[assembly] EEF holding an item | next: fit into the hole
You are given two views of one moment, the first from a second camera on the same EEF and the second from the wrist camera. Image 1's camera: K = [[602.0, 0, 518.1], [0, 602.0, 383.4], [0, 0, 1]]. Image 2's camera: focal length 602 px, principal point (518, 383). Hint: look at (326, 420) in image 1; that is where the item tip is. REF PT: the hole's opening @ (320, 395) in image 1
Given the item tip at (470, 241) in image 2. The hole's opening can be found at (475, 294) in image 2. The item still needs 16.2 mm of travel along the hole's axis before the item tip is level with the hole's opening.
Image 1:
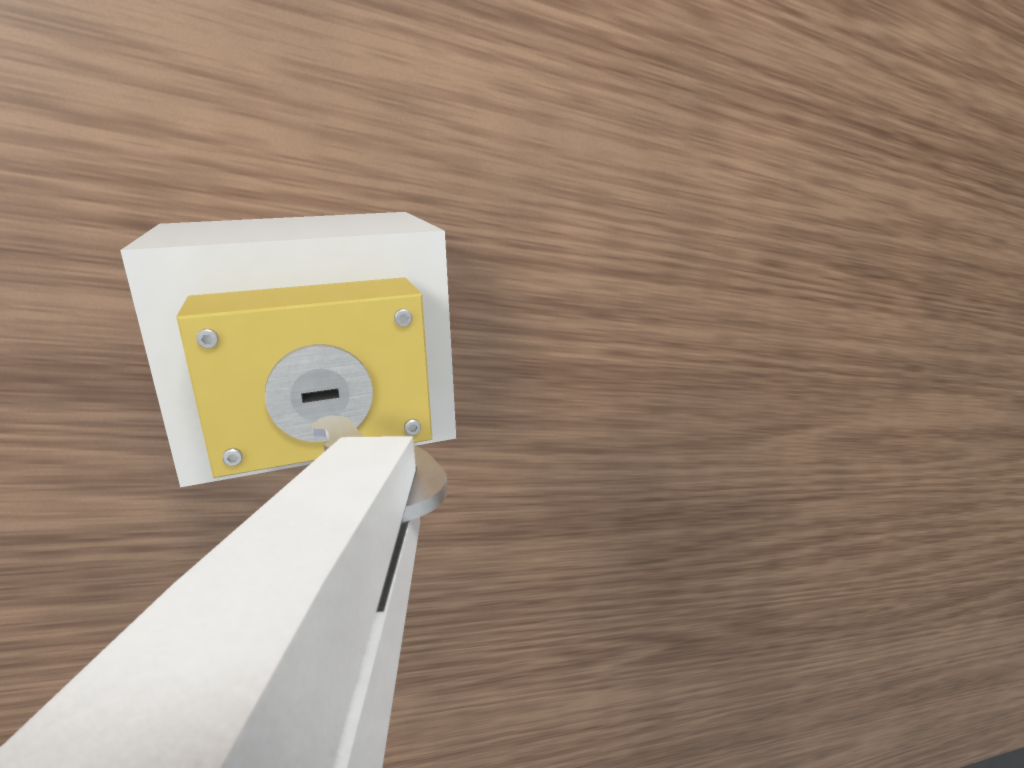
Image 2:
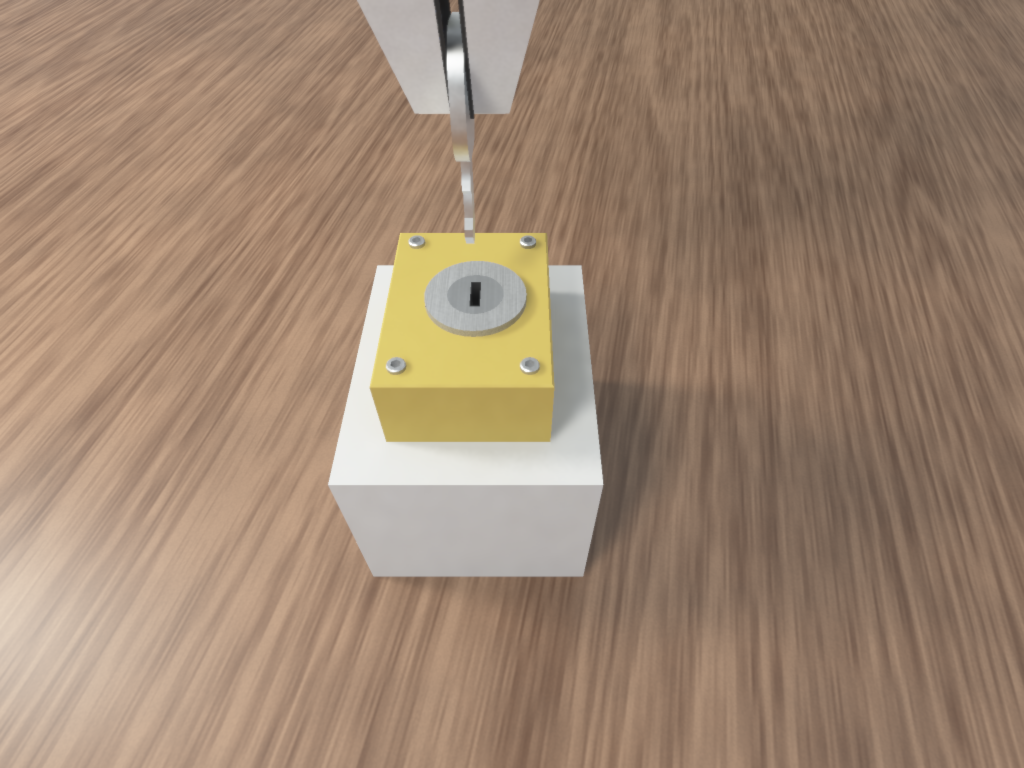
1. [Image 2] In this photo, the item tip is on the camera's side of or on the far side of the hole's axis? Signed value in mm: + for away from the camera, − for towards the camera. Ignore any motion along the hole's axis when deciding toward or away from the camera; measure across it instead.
+0.2
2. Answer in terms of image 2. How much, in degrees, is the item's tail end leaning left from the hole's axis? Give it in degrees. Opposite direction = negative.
-1
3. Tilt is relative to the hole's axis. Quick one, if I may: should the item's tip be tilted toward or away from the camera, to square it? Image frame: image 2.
Away
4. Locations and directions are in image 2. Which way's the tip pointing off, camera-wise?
Toward the camera.
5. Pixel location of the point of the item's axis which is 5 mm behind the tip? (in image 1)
(332, 428)
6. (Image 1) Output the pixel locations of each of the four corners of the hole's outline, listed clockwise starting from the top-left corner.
(300, 393), (338, 388), (339, 397), (302, 403)
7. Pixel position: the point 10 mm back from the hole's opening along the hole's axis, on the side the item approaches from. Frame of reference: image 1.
(323, 410)
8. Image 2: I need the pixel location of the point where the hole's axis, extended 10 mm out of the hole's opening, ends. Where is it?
(473, 262)
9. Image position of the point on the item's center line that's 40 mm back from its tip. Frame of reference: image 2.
(460, 46)
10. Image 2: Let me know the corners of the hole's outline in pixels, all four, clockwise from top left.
(471, 282), (481, 282), (479, 306), (469, 306)
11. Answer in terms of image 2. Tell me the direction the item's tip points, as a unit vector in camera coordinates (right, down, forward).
[0.00, 0.76, 0.65]
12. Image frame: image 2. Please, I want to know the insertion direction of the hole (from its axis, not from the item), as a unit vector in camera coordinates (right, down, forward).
[0.00, 0.63, 0.78]
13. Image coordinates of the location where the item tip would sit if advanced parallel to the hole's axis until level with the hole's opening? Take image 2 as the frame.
(474, 293)
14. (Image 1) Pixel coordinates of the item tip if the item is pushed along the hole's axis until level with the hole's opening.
(321, 394)
